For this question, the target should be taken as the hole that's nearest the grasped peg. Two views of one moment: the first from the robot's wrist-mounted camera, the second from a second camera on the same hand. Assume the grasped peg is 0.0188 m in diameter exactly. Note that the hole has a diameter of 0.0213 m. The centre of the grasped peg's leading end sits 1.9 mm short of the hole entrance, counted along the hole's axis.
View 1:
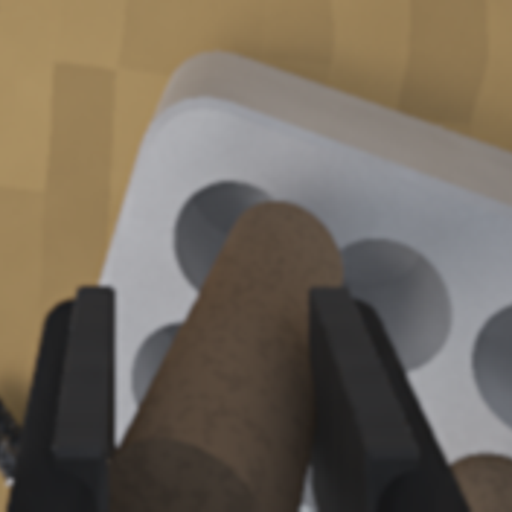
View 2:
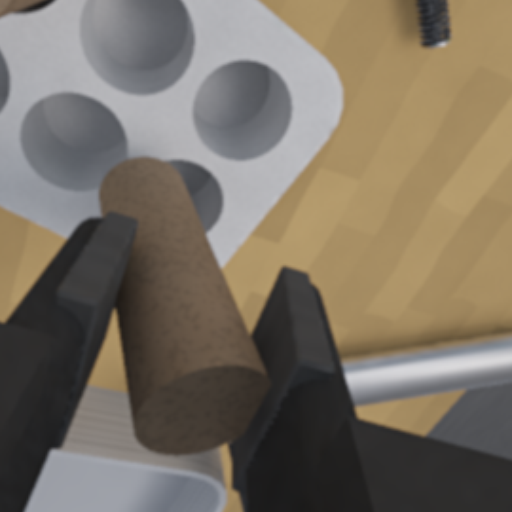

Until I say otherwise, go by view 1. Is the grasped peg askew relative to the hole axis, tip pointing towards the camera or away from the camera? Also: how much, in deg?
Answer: 2° away
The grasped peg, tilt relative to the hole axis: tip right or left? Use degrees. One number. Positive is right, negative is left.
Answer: 11
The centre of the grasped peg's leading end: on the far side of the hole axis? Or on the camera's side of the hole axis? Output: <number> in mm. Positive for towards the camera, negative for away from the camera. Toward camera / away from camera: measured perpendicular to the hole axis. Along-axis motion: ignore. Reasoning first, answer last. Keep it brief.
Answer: View 1: tip at (284, 260), hole at (234, 245)
View 2: tip at (142, 195), hole at (177, 203)
Let g be the gap along the axis, d the offset away from view 1's camera, and s the offset to the right in view 1
s ≈ 8.2 mm
In view 1 it looks 0.8 mm out along the axis: 0.47 g + 0.88 d - 0.05 s = 0.8
In view 2 it looks -2.3 mm out along the axis: 0.45 g - 0.83 d - 0.34 s = -2.3
Solving: g = 1.8 mm, d = 0.4 mm
Final answer: -0.4
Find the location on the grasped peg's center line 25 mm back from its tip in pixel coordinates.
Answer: (252, 351)
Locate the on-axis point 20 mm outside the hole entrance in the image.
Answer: (228, 320)
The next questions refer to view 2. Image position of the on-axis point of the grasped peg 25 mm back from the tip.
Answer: (163, 266)
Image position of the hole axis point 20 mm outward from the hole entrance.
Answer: (181, 249)
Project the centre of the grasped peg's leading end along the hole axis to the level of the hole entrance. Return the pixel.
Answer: (143, 191)
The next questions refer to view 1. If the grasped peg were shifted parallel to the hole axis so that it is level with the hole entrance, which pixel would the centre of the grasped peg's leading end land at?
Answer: (284, 254)
